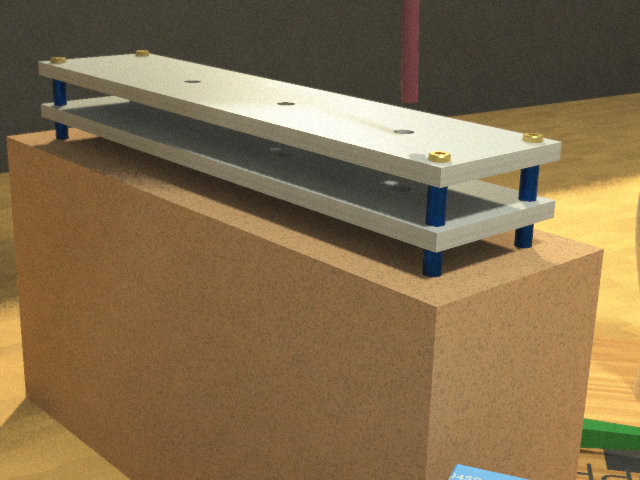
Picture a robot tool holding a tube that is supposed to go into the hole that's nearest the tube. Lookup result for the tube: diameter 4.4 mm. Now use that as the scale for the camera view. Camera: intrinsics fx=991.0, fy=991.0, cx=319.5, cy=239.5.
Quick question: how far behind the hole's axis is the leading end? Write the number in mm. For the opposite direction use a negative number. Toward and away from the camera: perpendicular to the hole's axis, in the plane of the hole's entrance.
-7
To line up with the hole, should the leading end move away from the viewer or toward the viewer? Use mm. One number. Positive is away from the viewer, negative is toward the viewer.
7
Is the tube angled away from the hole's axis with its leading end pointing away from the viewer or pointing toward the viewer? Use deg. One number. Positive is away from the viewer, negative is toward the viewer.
1.4
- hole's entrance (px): x=403, y=131
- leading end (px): x=409, y=101
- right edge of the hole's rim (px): x=414, y=132
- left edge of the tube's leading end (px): x=401, y=101
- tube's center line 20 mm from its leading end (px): x=410, y=26
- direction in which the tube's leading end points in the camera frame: [0.02, 0.94, 0.33]
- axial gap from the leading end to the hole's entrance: 10 mm
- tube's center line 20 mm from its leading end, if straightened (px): x=413, y=25
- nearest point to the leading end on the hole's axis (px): x=405, y=96
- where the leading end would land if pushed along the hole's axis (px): x=407, y=137
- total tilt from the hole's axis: 2.7 degrees
